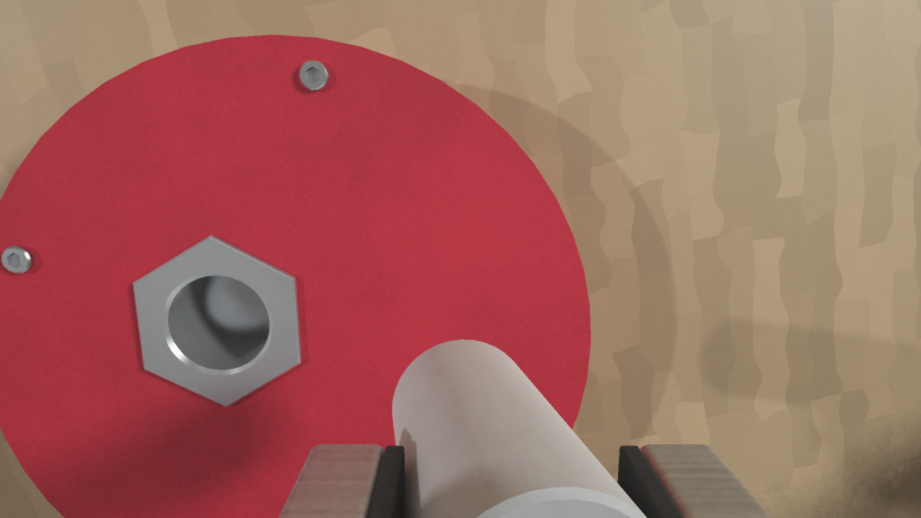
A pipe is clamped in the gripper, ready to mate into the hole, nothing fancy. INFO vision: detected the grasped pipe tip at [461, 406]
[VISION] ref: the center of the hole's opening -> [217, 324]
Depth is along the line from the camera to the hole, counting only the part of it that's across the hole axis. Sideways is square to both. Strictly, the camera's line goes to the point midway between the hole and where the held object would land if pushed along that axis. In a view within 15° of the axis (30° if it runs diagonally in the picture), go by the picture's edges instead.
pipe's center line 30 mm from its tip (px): [507, 511]
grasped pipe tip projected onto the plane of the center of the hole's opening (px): [446, 325]
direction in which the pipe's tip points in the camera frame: [-0.15, -0.13, 0.98]
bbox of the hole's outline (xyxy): [166, 276, 268, 371]
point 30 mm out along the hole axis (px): [160, 378]
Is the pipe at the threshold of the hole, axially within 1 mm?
no
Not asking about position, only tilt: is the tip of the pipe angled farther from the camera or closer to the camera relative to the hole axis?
farther
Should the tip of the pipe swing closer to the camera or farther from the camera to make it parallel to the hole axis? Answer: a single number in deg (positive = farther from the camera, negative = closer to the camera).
-6
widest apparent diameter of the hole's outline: 103 px
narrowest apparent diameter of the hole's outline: 93 px
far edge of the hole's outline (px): [200, 367]
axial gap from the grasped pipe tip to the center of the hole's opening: 42 mm
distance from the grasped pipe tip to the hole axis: 51 mm
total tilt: 6°
